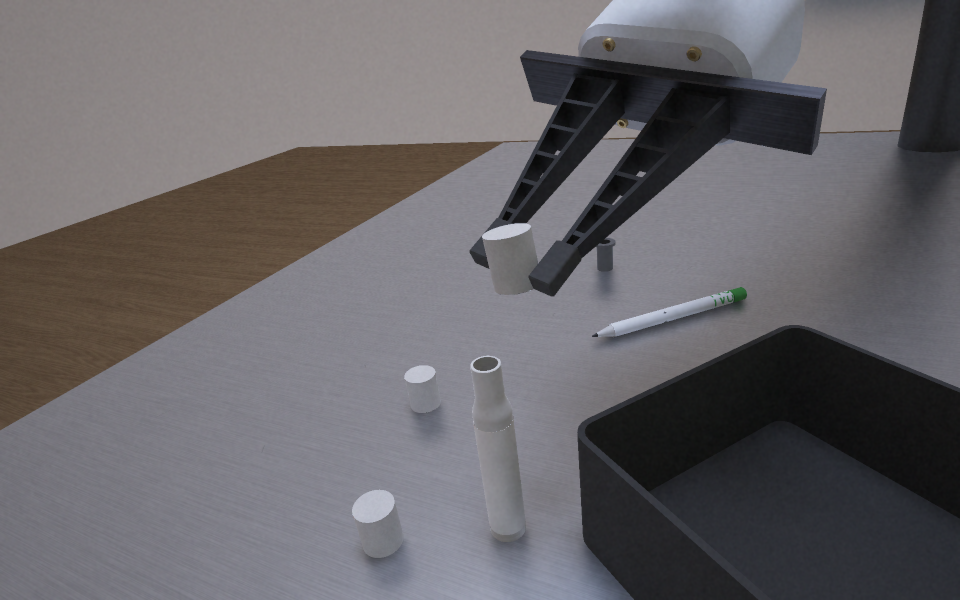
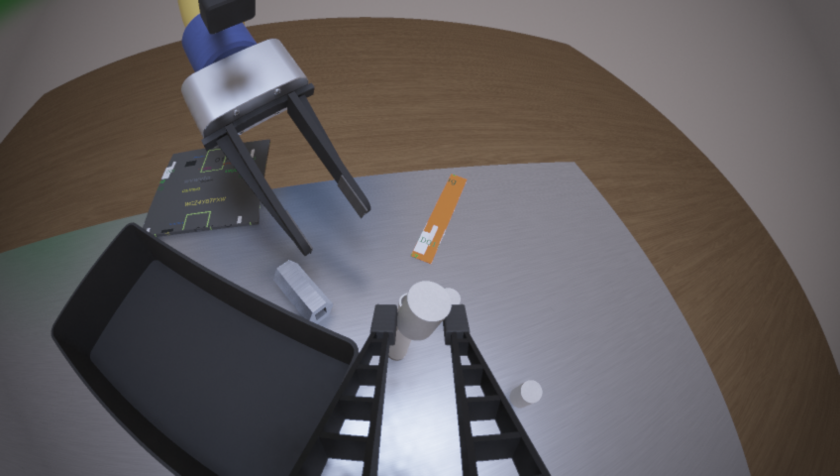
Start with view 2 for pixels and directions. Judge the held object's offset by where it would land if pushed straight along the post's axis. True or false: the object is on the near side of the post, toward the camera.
True

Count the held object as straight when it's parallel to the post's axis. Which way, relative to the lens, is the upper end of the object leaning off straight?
Away from the lens

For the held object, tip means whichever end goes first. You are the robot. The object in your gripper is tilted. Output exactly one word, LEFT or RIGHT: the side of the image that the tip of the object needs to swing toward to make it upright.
RIGHT

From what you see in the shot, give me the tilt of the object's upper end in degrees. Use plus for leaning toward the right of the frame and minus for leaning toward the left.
7°

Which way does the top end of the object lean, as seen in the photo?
Right
